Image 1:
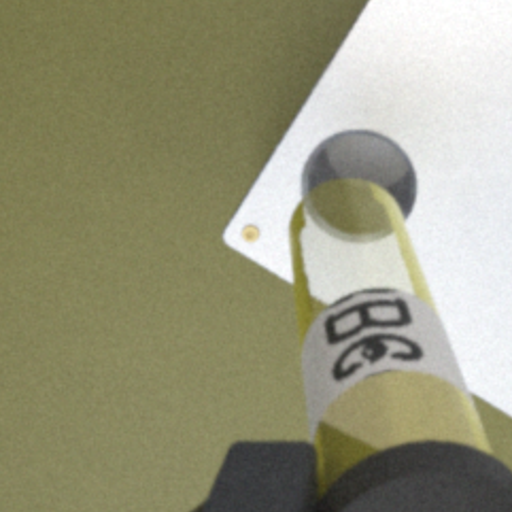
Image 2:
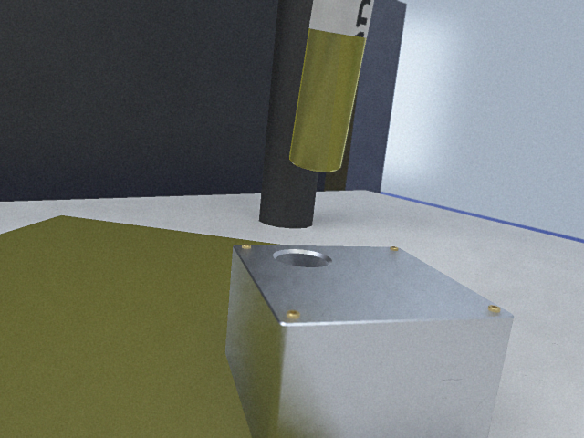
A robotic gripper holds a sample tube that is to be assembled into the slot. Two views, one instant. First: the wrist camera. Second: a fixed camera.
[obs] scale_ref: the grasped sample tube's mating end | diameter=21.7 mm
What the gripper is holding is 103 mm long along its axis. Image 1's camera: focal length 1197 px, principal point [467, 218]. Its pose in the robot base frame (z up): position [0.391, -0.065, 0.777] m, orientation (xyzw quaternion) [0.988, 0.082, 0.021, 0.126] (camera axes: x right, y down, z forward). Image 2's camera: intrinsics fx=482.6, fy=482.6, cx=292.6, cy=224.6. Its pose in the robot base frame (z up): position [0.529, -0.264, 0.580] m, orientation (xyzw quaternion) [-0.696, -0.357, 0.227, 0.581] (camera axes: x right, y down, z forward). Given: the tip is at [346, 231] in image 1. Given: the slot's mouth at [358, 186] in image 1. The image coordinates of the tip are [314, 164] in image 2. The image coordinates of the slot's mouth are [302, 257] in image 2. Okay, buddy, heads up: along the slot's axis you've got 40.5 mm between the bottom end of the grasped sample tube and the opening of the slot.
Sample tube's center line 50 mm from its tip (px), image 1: [375, 352]
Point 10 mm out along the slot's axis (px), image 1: [355, 197]
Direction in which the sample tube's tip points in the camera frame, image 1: [-0.18, -0.35, 0.92]
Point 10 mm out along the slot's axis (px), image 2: [305, 235]
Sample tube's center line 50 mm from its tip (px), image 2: [337, 36]
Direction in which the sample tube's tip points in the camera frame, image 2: [-0.15, 0.91, 0.39]
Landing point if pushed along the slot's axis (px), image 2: [304, 257]
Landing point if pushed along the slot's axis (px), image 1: [360, 183]
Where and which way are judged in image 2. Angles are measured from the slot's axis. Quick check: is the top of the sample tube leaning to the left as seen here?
No.
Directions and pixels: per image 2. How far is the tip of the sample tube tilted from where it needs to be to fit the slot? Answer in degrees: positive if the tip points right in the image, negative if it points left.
-4°
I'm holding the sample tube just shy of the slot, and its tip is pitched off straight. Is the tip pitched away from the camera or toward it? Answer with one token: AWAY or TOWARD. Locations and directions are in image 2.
AWAY
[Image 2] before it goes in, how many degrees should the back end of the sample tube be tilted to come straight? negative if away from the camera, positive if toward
-10°
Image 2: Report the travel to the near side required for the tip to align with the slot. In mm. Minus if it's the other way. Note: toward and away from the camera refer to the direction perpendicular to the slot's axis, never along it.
0.5
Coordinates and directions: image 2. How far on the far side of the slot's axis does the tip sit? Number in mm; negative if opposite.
0.5
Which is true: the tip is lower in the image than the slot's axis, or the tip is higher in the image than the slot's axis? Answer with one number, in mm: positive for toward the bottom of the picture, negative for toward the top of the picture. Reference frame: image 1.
-0.9
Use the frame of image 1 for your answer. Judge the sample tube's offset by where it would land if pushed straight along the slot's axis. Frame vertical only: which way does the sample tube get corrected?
Toward the bottom
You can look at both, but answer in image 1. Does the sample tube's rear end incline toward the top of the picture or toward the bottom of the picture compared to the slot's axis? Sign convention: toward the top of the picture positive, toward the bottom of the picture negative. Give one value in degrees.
-6
